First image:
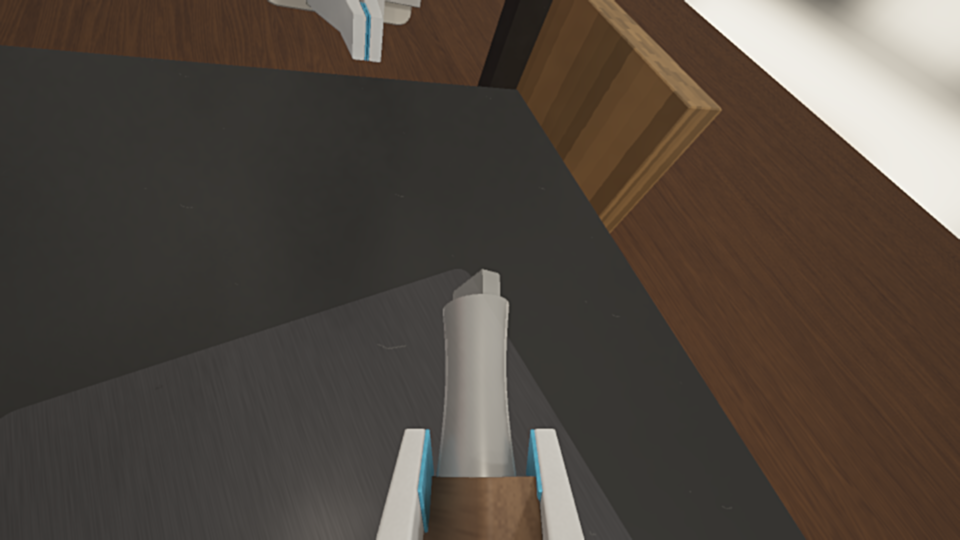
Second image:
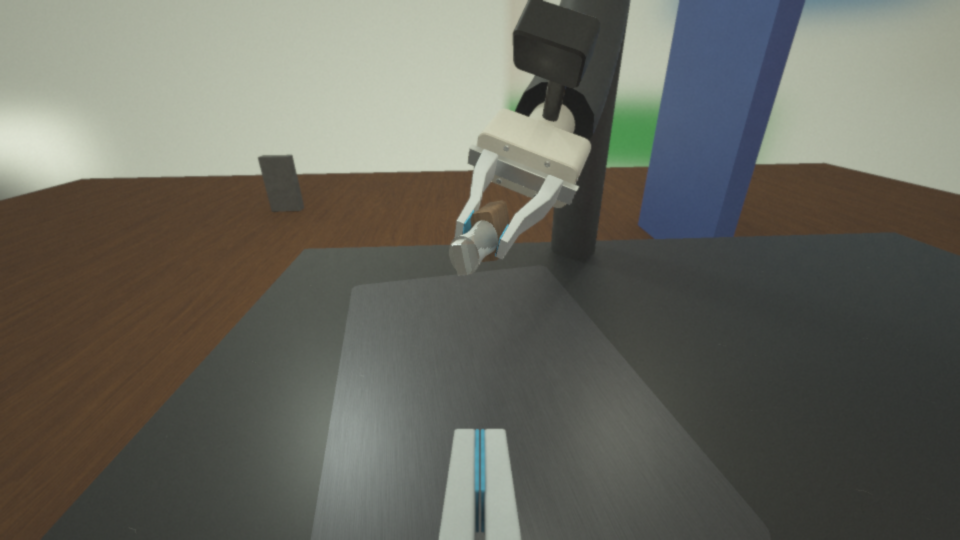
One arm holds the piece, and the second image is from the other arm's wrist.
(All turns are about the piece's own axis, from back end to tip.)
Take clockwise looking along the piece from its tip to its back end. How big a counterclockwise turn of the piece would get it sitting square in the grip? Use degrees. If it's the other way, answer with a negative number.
-31

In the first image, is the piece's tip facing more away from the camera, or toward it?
Away
